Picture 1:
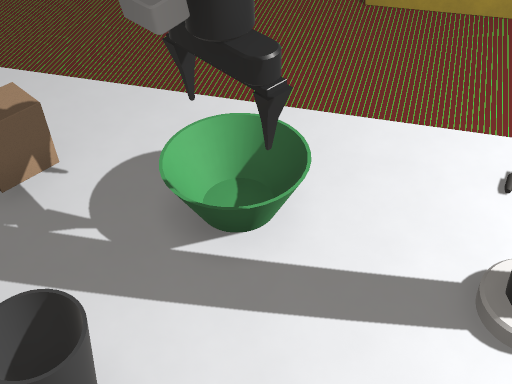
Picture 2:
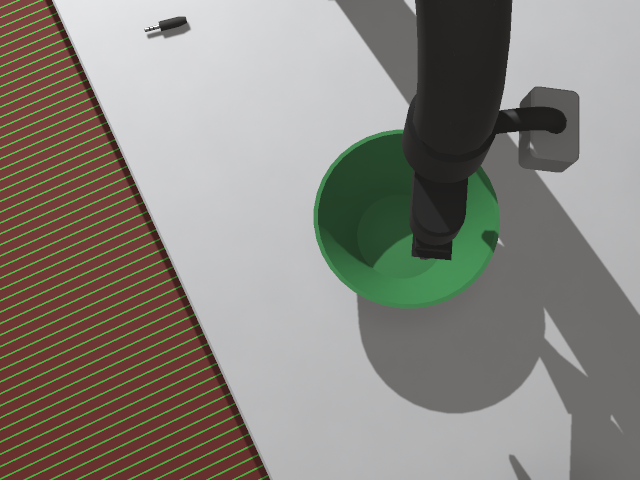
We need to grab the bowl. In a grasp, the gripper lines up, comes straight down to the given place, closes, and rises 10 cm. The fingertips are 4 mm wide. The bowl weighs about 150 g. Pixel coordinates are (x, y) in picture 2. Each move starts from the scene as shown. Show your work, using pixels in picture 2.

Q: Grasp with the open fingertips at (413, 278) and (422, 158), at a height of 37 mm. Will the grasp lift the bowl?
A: Way in: a finger hits the bowl at (427, 148).
Answer: No

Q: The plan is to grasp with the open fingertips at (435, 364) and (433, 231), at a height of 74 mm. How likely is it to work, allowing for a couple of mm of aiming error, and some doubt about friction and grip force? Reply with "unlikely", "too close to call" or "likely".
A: Way in: clear.
Between the pads: nothing. They close 11 mm short of it.
Answer: unlikely
